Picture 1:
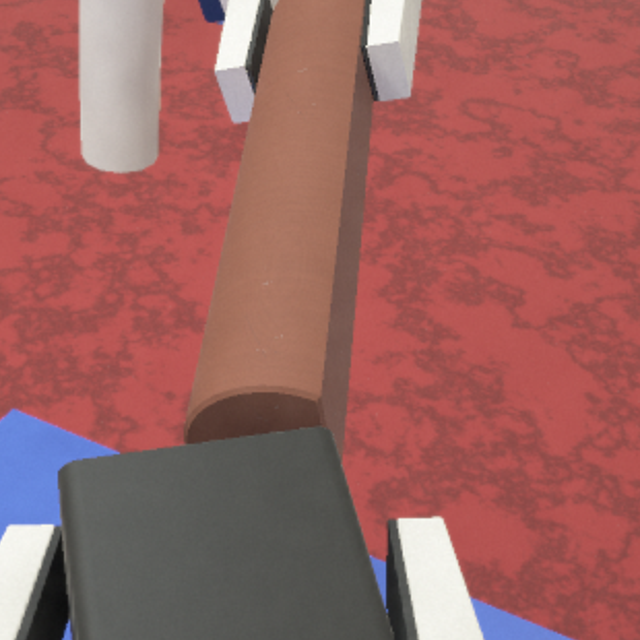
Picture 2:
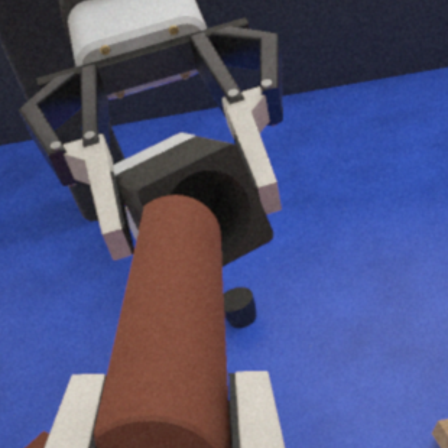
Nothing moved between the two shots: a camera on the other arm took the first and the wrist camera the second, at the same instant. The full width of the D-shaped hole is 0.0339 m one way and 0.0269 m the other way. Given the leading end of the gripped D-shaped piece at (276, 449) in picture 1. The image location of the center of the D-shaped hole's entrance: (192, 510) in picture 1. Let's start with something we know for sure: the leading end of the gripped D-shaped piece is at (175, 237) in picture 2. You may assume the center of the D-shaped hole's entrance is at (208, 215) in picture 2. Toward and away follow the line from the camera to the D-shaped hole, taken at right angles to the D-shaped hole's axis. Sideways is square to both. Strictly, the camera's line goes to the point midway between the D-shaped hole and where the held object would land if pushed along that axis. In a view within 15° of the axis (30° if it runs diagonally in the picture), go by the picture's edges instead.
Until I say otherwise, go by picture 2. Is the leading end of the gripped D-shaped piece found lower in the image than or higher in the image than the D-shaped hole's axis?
lower
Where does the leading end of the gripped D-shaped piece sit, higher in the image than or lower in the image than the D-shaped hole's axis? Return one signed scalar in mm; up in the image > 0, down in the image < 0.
-13.2
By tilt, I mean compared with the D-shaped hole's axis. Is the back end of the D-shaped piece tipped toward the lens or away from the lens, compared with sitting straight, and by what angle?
Toward the lens, 8°
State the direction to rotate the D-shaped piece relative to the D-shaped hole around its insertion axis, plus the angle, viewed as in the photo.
counterclockwise, 15°
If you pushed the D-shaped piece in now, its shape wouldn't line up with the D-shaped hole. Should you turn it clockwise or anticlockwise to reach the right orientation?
Turn it anticlockwise.
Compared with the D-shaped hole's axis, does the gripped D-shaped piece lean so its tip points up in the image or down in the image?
up
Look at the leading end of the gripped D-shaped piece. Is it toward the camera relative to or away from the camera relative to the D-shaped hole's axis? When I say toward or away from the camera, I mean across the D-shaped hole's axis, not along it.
toward
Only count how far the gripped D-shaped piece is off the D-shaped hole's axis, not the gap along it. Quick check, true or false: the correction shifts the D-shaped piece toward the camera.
False
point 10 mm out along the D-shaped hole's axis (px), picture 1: (181, 457)
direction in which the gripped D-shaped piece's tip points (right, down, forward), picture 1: [-0.09, 0.71, -0.70]
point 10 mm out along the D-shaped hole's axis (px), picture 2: (216, 219)
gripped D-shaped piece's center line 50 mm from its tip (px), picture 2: (169, 300)
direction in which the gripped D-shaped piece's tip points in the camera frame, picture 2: [-0.01, -0.33, 0.94]
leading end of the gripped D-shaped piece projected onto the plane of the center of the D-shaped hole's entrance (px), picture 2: (169, 233)
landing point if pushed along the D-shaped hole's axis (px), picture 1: (288, 493)
